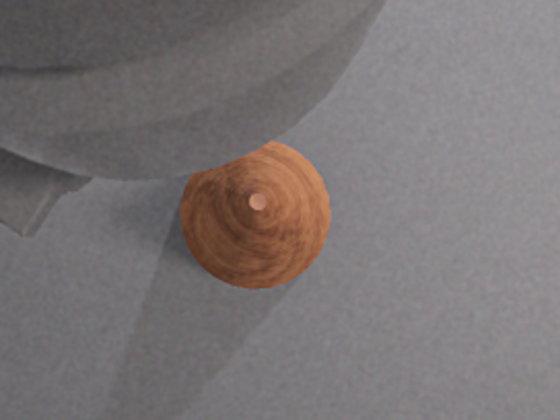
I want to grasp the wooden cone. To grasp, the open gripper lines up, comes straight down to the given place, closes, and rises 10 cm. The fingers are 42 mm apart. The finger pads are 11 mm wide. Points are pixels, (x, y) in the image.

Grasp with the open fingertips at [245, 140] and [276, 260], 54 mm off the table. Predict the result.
It's held firmly, and lifts cleanly.
